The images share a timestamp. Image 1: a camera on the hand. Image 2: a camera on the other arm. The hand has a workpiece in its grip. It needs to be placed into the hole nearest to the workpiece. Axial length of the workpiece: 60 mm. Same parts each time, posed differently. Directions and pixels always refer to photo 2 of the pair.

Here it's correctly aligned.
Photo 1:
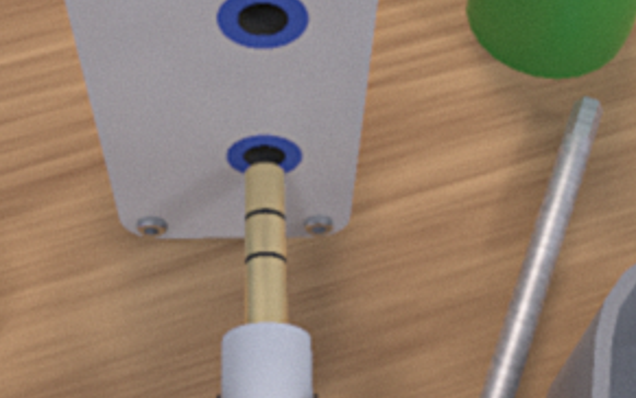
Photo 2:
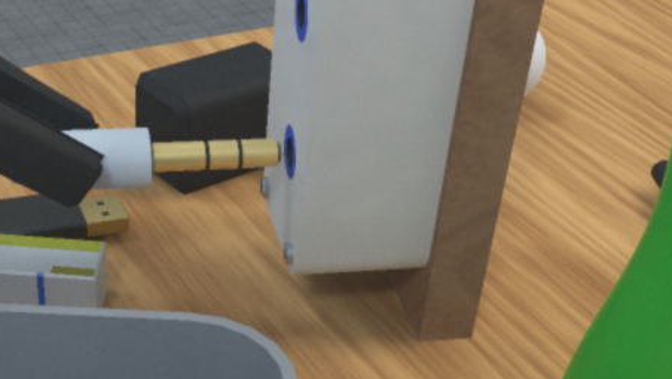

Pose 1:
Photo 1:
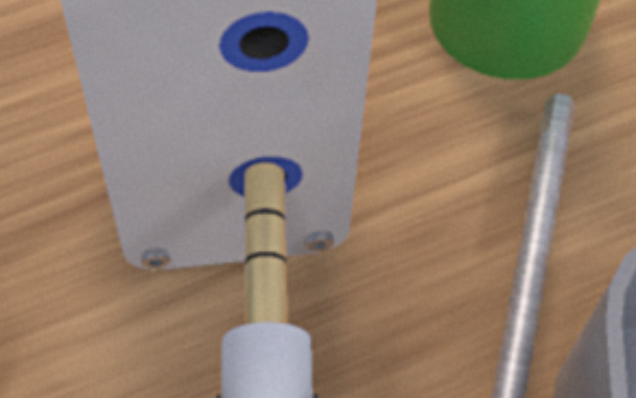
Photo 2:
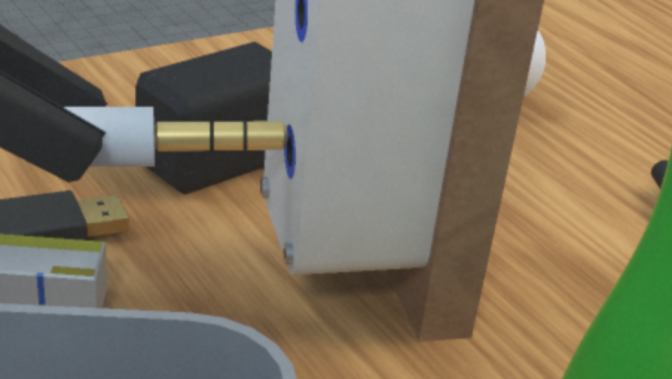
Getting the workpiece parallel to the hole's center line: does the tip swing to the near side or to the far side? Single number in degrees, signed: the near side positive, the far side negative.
-6
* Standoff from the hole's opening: 1 mm

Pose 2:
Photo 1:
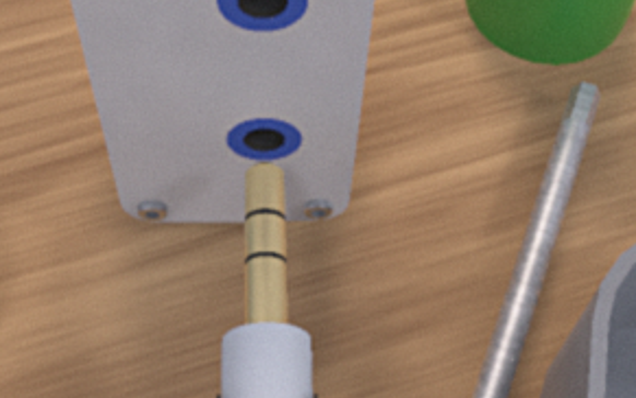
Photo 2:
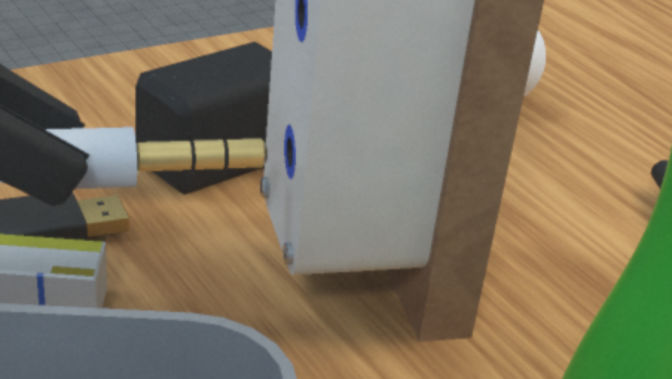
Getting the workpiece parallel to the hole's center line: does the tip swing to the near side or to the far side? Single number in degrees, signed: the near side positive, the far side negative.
0
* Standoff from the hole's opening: 6 mm

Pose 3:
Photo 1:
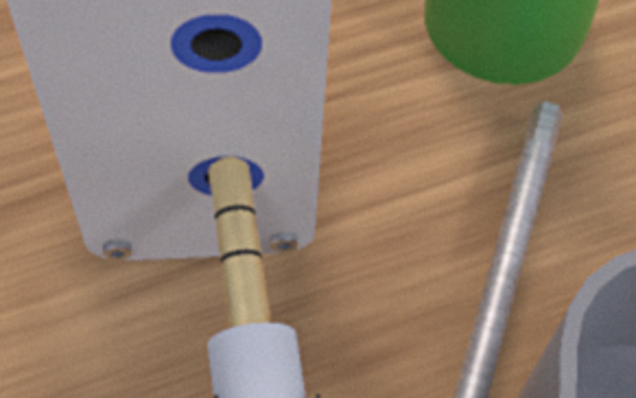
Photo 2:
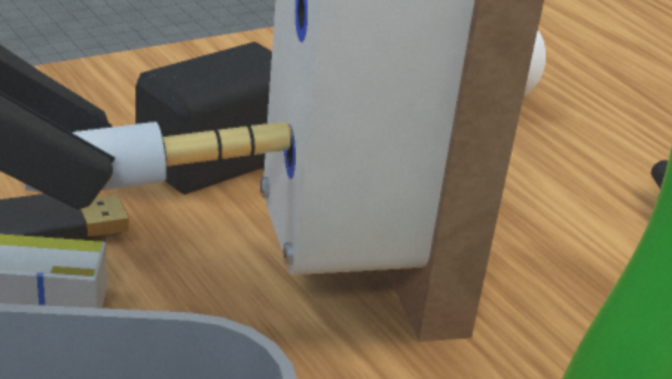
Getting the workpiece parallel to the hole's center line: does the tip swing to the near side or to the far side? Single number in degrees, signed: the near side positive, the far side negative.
2
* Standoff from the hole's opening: 0 mm

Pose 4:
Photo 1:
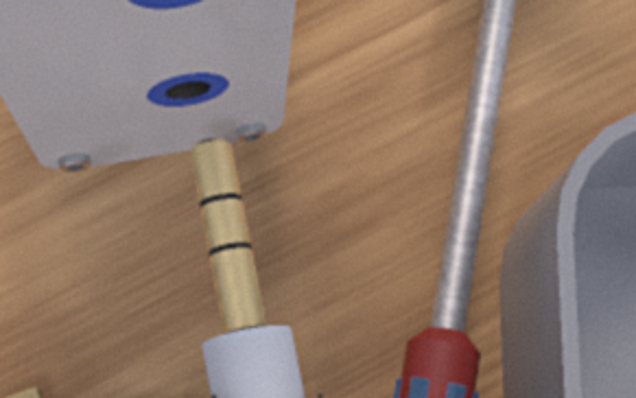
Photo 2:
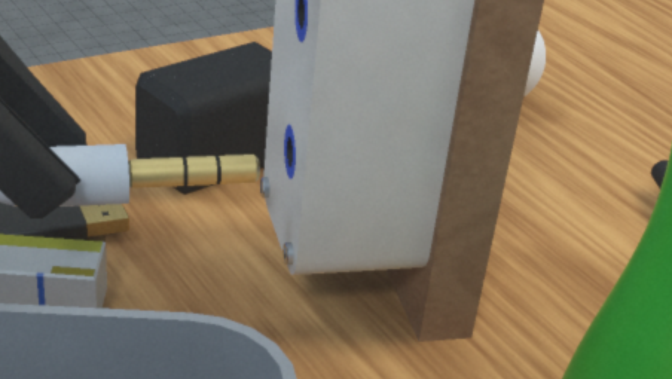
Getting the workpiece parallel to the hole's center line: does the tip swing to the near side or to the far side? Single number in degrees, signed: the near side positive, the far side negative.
0
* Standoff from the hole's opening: 8 mm
